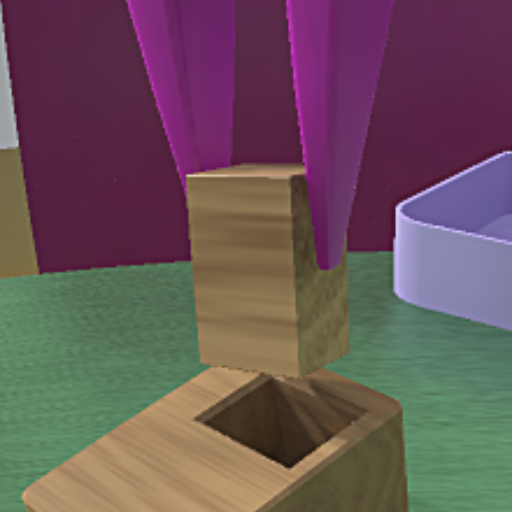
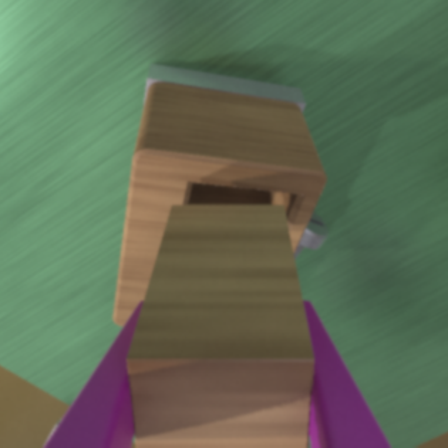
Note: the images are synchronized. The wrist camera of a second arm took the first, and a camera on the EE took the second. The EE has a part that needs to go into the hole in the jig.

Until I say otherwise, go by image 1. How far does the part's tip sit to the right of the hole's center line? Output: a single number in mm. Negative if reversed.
1.5

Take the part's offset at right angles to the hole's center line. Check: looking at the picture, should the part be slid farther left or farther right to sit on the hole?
Farther left

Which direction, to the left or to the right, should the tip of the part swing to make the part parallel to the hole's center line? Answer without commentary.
right

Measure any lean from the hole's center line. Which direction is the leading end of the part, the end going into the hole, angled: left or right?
left

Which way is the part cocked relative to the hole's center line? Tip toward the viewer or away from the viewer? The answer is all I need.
toward

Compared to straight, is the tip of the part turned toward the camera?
Yes

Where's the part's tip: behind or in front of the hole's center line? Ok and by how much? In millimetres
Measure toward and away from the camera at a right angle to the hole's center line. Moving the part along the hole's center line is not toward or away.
behind, 8.3 mm

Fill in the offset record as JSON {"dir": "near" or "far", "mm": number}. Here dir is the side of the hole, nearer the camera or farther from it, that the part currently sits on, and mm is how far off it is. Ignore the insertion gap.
{"dir": "far", "mm": 8.3}

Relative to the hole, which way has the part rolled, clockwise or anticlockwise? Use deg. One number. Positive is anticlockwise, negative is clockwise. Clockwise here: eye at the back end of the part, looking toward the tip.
12
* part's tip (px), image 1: (275, 358)
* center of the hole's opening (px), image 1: (279, 414)
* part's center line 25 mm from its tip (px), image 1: (270, 275)
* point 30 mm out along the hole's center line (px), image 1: (264, 327)
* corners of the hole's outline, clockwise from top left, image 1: (201, 418), (271, 371), (360, 411), (288, 463)
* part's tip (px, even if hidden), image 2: (228, 240)
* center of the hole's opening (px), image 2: (237, 222)
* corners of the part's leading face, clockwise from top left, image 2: (173, 205), (282, 205), (279, 274), (177, 274)
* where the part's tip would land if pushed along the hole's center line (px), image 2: (226, 208)
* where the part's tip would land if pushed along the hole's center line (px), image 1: (281, 398)
